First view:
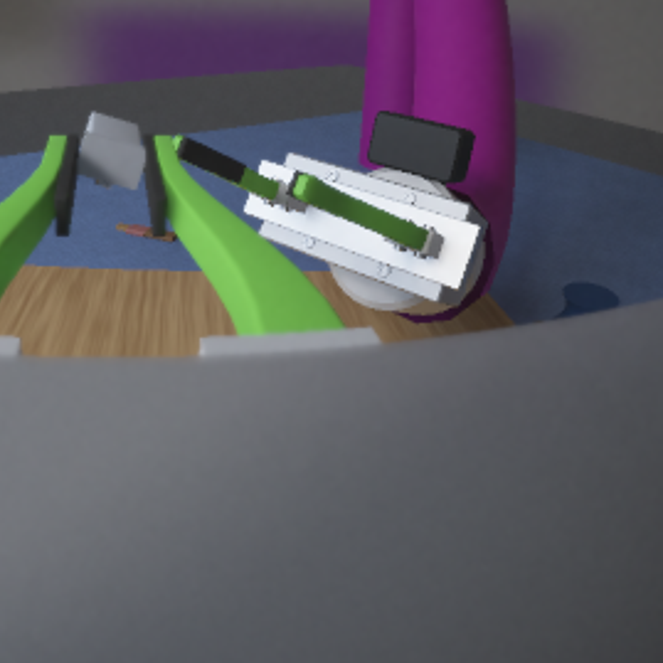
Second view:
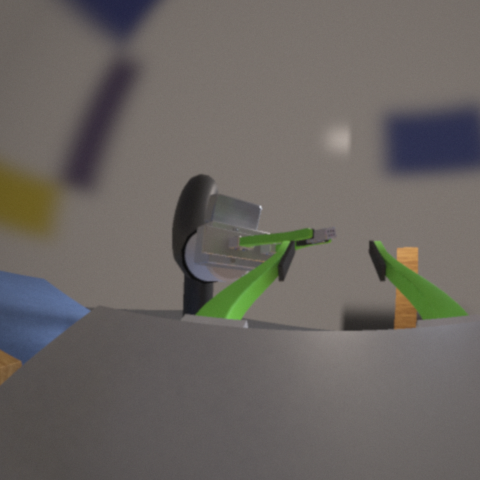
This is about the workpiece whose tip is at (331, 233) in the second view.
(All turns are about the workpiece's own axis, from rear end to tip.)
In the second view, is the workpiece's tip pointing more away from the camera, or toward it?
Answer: toward
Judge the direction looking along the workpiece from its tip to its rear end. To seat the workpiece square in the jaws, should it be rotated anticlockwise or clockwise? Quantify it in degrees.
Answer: clockwise, 17°
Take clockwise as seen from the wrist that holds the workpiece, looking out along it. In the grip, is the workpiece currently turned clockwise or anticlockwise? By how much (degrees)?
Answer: clockwise, 17°
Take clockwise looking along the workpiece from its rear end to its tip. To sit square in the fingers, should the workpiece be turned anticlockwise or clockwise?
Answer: anticlockwise
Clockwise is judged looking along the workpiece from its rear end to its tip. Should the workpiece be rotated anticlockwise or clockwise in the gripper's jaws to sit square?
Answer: anticlockwise
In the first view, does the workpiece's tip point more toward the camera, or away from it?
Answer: away
